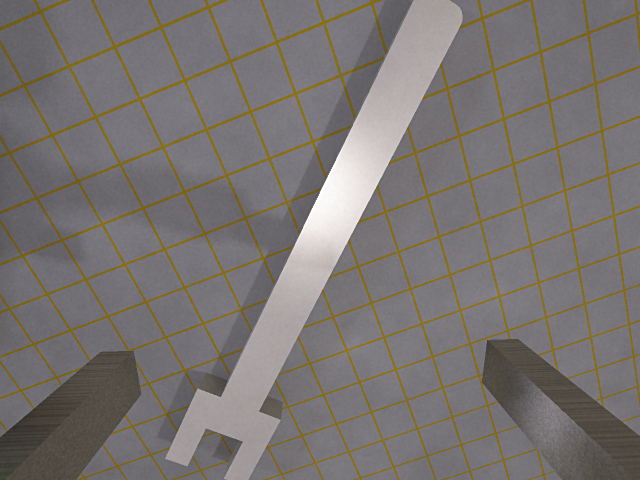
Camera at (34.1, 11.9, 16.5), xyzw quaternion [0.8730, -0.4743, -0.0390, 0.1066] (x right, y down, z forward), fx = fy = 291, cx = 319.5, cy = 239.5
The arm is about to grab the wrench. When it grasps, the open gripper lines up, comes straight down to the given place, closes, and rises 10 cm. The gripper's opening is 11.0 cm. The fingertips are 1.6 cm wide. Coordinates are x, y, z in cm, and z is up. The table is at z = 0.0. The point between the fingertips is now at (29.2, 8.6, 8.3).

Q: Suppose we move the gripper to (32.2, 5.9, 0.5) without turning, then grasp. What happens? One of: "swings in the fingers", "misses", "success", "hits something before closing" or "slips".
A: hits something before closing

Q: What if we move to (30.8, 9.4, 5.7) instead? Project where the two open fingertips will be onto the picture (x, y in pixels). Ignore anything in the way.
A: (177, 284) and (456, 278)

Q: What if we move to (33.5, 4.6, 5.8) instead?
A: (316, 293) and (589, 286)

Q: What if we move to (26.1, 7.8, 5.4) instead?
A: (161, 388) and (413, 379)

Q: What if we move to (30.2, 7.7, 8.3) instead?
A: (179, 359) and (522, 348)

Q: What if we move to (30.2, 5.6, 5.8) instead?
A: (252, 343) and (517, 335)

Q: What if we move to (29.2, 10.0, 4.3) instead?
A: (160, 295) and (406, 288)

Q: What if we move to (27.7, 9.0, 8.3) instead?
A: (105, 397) and (443, 385)
